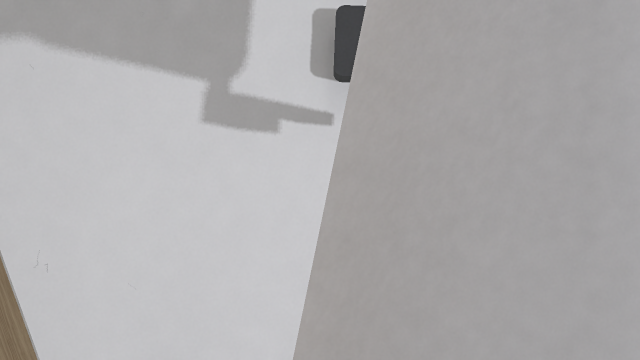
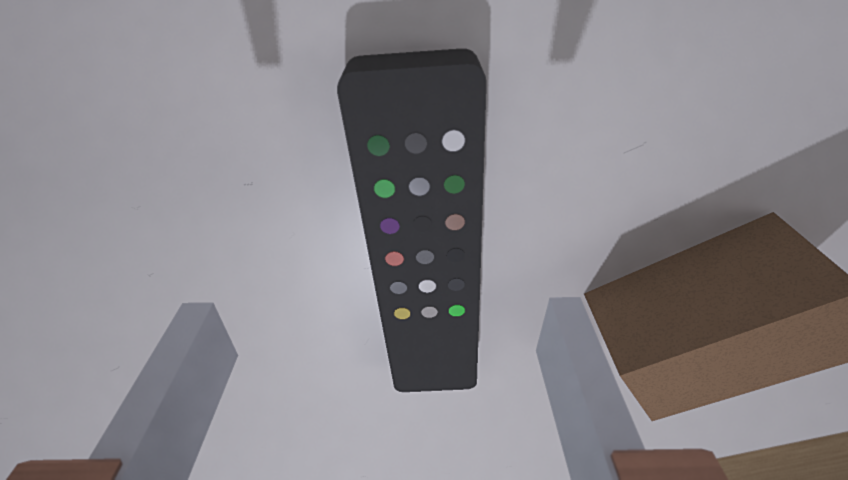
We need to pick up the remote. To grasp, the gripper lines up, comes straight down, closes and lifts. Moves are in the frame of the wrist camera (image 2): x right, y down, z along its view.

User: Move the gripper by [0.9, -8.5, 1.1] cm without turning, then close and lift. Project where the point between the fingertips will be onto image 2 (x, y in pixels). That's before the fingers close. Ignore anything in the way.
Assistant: [421, 27]

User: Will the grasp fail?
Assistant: Yes.
